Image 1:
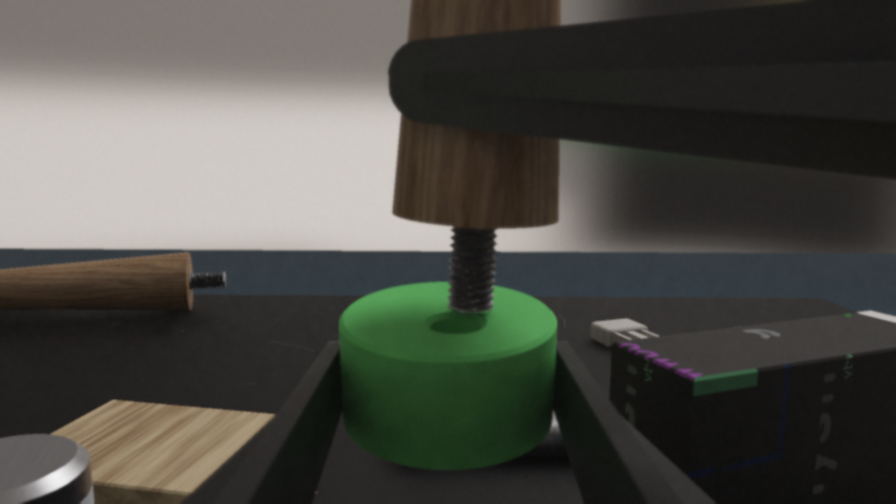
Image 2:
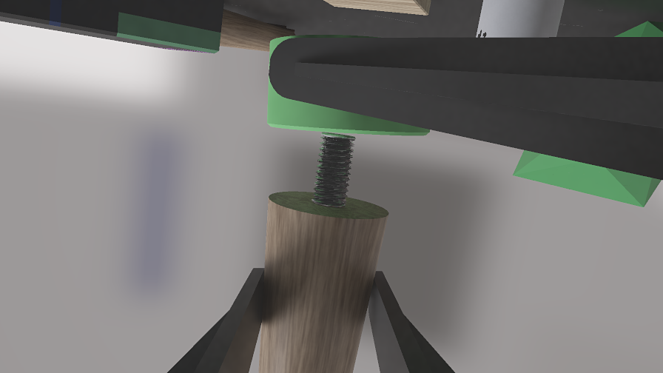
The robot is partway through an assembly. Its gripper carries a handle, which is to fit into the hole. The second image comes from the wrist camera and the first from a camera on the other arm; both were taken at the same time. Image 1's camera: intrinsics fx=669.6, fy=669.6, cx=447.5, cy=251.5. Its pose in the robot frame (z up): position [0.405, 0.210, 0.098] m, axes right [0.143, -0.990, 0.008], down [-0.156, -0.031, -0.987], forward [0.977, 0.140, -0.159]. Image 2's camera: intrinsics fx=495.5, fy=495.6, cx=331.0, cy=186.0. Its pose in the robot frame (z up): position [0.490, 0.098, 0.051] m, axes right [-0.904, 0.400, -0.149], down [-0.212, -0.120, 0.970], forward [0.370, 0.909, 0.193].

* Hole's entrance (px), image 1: [455, 322]
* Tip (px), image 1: [470, 307]
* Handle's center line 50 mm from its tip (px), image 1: [482, 61]
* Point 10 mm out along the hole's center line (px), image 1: [456, 275]
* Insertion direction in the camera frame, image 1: [0.00, 0.97, 0.26]
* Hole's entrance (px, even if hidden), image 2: [360, 131]
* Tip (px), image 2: [338, 134]
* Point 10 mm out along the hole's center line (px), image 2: [358, 167]
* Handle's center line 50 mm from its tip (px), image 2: [314, 306]
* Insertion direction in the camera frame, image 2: [0.06, -0.99, -0.15]
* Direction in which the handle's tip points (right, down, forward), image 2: [0.14, -0.98, -0.15]
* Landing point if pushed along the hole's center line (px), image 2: [338, 130]
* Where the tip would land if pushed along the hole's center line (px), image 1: [470, 313]

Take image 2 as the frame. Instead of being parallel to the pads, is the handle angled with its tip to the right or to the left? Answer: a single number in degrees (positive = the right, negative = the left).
6.1

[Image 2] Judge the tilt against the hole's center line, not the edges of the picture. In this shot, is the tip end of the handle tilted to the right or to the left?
It's tilted to the right.

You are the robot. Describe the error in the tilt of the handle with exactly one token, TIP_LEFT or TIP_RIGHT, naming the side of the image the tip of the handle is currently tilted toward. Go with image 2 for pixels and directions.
TIP_RIGHT

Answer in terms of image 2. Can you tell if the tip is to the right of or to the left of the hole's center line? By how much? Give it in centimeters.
Left, 0.61 cm

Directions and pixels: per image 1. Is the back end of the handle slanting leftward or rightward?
It slants rightward.

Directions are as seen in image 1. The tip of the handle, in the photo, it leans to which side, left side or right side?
left
